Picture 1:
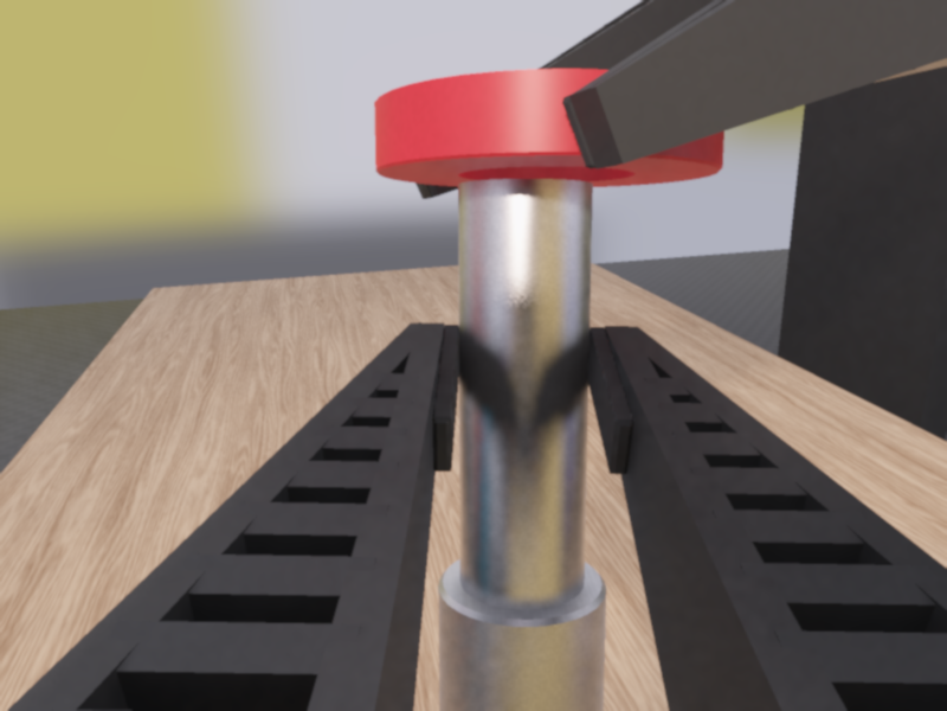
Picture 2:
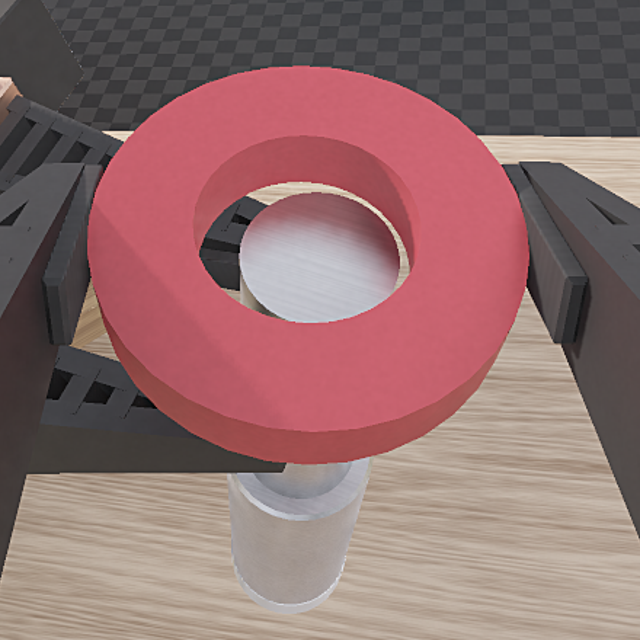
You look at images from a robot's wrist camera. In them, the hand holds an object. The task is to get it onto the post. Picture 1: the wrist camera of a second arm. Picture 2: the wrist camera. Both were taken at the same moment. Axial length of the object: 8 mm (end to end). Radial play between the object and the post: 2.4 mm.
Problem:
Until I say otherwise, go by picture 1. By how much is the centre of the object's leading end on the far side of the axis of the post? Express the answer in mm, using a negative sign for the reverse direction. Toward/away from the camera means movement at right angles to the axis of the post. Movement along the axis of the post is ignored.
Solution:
-1
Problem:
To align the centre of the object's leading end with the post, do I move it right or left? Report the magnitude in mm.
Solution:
left, 2 mm
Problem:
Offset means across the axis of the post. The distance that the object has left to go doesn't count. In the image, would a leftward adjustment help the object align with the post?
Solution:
Yes
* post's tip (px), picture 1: [525, 184]
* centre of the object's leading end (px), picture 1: [545, 175]
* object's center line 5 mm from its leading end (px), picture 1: [546, 132]
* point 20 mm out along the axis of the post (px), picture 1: [526, 10]
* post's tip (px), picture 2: [319, 255]
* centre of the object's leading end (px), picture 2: [303, 266]
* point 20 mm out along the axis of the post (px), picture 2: [333, 125]
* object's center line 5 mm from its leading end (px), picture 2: [305, 237]
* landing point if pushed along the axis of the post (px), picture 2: [302, 271]
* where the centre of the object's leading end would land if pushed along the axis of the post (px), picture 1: [545, 184]
